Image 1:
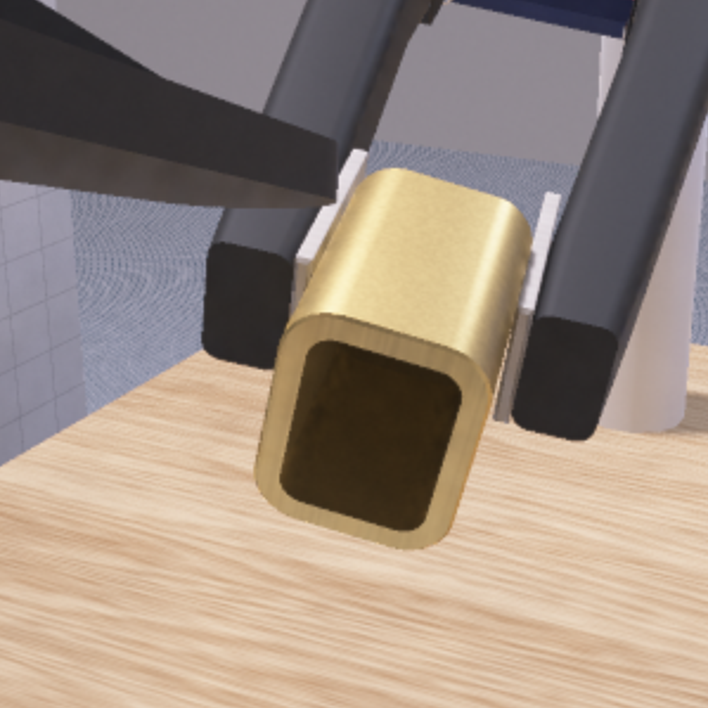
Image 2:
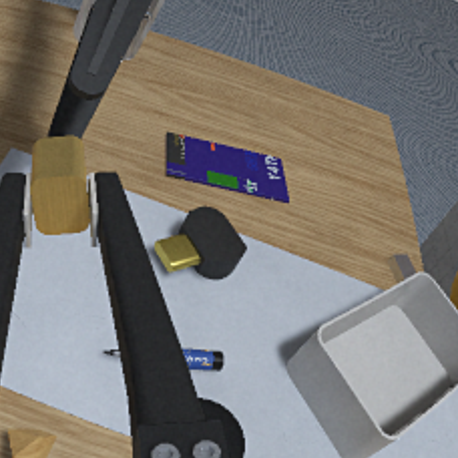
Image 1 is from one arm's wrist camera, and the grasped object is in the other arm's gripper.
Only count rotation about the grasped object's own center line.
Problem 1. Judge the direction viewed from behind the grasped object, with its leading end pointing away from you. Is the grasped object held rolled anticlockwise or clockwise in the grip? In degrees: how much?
Anticlockwise, 4.8°
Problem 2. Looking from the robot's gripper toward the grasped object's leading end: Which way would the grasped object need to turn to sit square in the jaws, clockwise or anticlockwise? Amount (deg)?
Clockwise, 4.8°
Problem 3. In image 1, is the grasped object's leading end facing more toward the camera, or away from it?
Toward
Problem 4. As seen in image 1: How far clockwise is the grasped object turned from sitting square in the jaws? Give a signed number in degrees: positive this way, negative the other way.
4.8
